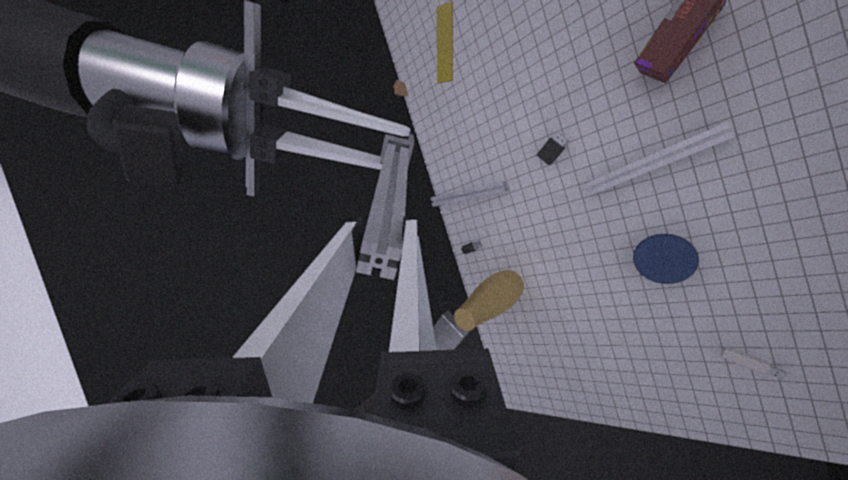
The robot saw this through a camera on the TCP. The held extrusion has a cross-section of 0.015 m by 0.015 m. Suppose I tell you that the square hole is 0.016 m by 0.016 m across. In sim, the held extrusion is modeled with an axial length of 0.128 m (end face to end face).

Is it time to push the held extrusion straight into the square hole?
Yes. It's lined up and straight, so slide it straight in.

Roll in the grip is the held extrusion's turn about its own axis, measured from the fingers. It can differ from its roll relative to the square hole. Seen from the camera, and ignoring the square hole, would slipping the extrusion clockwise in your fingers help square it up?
No

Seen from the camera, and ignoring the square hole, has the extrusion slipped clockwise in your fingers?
Yes
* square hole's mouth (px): (396, 153)
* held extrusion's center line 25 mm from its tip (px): (393, 167)
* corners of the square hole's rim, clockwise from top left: (388, 139), (409, 145), (404, 165), (383, 160)
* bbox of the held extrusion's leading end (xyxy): [383, 143, 408, 168]
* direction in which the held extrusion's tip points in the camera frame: [-0.03, -0.54, 0.84]
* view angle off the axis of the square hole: 17 degrees
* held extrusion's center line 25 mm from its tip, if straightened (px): (394, 167)
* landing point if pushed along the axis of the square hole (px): (396, 152)
